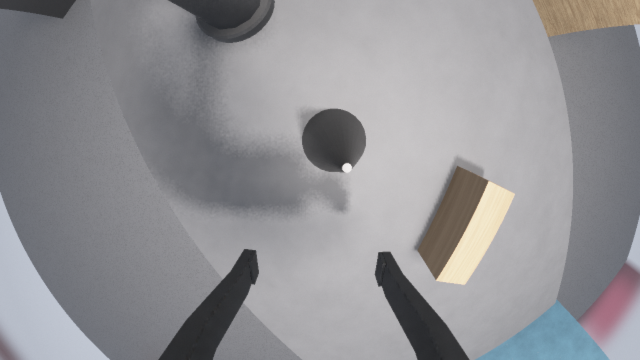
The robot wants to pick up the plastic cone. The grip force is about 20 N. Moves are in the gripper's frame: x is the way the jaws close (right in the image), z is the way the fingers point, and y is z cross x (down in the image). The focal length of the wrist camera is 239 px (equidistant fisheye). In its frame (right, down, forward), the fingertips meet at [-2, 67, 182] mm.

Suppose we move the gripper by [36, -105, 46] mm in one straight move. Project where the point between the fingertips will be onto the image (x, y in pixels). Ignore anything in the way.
[362, 125]

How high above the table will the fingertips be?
58 mm

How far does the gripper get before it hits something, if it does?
All the way

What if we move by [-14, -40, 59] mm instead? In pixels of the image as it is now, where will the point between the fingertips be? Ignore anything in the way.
[303, 191]

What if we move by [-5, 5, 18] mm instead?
[311, 256]

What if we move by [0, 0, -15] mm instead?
[317, 275]

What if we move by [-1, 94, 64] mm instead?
[316, 293]
